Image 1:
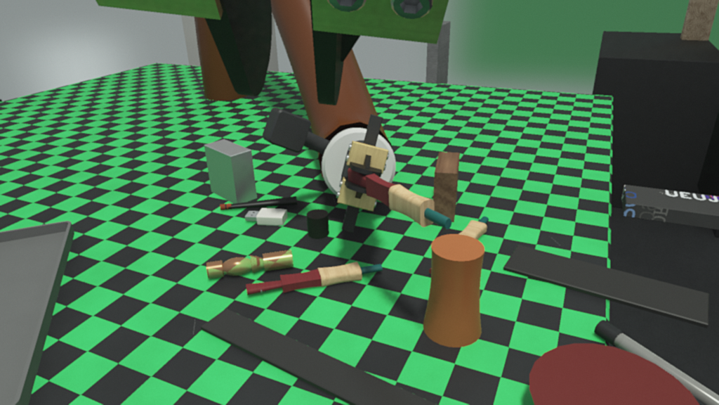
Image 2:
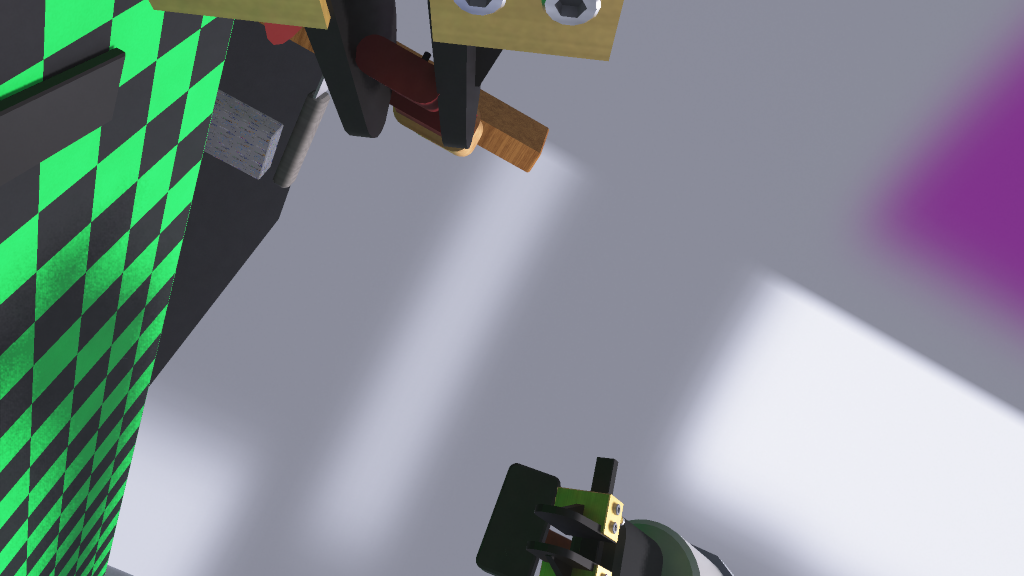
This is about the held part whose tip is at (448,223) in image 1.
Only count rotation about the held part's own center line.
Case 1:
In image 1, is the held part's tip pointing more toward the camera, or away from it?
toward
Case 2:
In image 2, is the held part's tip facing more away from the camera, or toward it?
away
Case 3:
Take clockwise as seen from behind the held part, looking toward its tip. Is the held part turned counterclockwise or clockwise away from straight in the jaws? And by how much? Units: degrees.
22° clockwise
